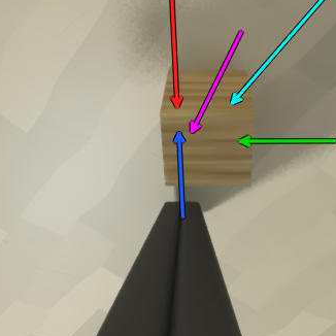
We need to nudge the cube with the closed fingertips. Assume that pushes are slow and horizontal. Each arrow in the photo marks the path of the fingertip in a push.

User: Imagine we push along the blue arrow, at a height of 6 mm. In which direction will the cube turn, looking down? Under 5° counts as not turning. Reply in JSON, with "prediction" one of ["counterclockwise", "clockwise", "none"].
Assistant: {"prediction": "clockwise"}

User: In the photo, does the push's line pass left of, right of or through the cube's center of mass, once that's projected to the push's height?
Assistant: Left of it

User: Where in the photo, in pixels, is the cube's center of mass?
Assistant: (207, 125)

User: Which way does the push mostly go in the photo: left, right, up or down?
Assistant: up

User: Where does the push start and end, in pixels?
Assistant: From (182, 216) to (178, 133)
